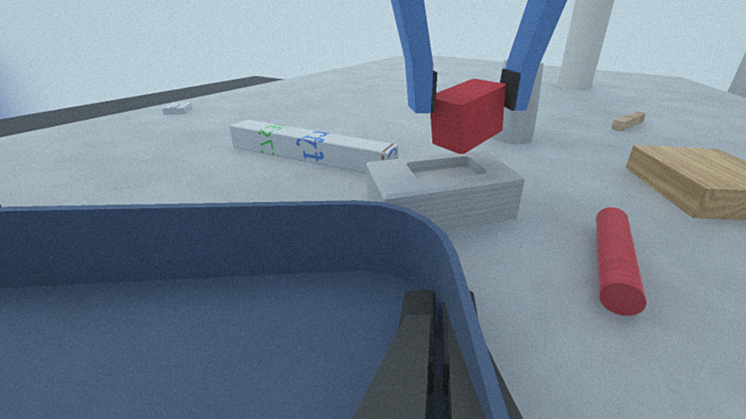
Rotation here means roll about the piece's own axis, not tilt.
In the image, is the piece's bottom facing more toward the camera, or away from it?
away
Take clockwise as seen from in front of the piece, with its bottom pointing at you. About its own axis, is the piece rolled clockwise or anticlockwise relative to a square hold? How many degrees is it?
29 degrees clockwise
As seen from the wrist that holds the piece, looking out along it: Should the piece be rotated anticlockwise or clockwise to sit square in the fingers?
clockwise
